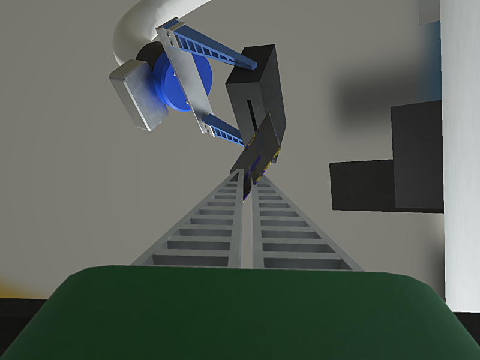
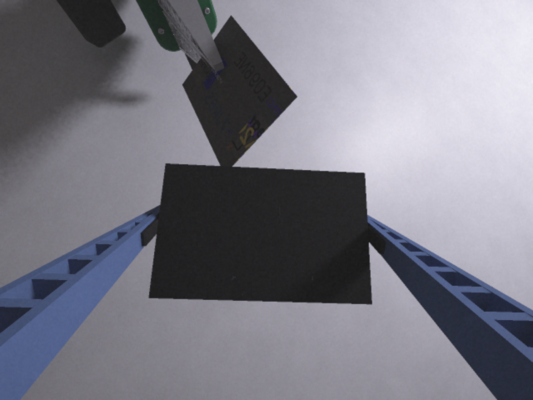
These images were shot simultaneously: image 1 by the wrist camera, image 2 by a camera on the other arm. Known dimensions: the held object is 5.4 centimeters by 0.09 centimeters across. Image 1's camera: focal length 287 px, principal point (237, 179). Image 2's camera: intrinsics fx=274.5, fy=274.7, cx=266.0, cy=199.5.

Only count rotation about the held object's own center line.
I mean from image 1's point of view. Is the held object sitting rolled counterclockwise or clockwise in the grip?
Clockwise
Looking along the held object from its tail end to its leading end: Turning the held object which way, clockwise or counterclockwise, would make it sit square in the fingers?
Counterclockwise
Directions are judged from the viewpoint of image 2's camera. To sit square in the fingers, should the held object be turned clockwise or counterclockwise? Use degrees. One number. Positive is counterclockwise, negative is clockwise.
-32
